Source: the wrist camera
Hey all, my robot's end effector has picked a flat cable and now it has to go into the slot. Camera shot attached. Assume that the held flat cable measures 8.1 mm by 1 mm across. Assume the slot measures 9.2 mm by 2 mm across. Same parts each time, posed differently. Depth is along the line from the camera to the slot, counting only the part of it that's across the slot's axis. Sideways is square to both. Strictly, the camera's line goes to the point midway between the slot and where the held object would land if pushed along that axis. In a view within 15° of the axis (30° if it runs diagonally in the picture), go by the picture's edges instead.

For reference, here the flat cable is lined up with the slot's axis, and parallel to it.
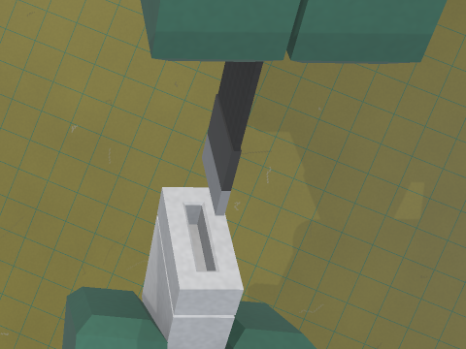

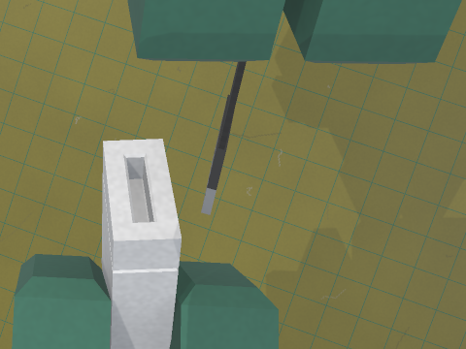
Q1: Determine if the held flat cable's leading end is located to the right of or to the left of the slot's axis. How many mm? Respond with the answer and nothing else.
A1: right, 7.7 mm
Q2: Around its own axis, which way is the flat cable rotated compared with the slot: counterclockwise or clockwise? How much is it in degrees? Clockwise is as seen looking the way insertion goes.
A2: clockwise, 20 deg
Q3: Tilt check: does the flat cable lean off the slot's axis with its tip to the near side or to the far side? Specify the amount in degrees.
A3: 0 deg

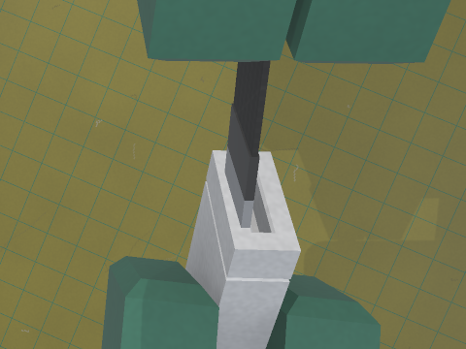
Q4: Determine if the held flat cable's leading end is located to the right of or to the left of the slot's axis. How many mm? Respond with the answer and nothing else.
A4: left, 1.7 mm
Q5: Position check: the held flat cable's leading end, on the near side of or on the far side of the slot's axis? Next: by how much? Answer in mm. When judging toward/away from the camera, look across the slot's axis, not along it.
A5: near side, 3.8 mm
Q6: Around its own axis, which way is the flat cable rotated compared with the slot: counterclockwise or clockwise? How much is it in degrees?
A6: counterclockwise, 1 deg
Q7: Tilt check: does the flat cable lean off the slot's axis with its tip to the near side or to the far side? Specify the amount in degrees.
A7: near side, 1 deg

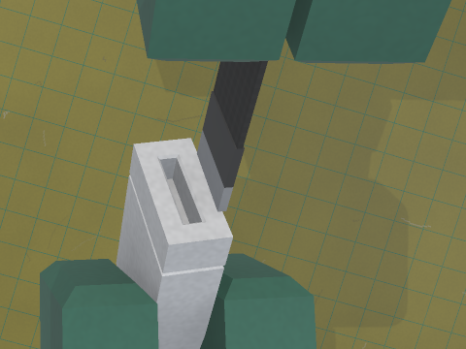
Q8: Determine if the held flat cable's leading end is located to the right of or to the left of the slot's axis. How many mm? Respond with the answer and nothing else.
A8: right, 3.1 mm
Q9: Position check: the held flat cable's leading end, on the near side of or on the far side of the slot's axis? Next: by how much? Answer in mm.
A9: far side, 1.0 mm
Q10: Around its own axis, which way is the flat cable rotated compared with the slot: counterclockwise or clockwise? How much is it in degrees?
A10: clockwise, 2 deg
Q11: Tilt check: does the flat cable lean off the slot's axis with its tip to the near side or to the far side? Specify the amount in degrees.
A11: far side, 1 deg

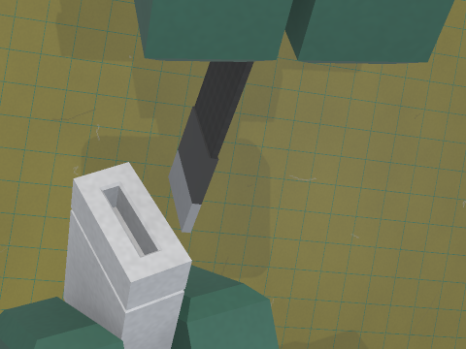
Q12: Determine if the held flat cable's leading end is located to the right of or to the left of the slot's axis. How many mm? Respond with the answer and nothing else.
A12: right, 4.8 mm
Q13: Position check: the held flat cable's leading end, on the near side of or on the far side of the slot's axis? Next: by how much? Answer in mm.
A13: far side, 1.6 mm
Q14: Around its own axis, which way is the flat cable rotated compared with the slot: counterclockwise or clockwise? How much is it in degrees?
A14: clockwise, 21 deg
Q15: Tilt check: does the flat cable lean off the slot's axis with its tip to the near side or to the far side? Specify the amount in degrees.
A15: near side, 9 deg

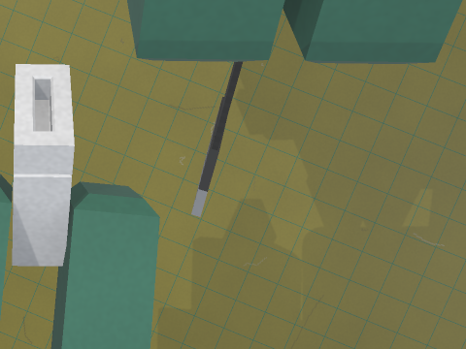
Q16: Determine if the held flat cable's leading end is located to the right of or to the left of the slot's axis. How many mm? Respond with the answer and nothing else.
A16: right, 19.5 mm
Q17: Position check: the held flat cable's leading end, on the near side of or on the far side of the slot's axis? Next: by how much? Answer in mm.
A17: near side, 10.4 mm
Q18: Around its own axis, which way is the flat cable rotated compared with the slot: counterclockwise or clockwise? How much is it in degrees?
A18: clockwise, 20 deg
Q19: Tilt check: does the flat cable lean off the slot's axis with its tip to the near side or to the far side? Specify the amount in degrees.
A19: near side, 1 deg

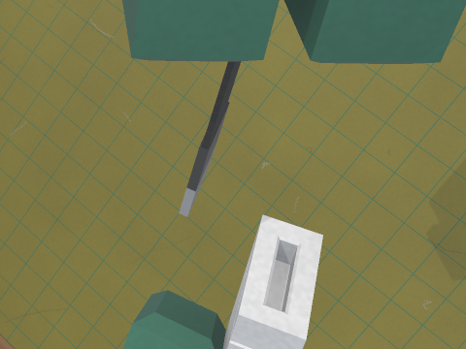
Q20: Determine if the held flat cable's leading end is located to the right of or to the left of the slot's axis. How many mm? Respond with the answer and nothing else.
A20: left, 11.4 mm
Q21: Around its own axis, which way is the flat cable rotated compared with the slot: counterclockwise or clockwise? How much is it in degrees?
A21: clockwise, 3 deg
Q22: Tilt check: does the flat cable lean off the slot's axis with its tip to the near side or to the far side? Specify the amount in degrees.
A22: near side, 3 deg

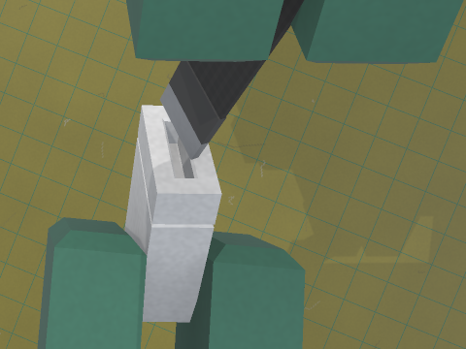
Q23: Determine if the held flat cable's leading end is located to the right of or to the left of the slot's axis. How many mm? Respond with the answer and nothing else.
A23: left, 0.4 mm
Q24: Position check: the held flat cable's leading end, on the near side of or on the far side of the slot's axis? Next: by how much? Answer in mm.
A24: far side, 1.4 mm
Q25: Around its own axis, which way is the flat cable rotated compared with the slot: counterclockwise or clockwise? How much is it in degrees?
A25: counterclockwise, 22 deg
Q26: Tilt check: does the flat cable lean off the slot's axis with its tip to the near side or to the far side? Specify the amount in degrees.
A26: far side, 18 deg
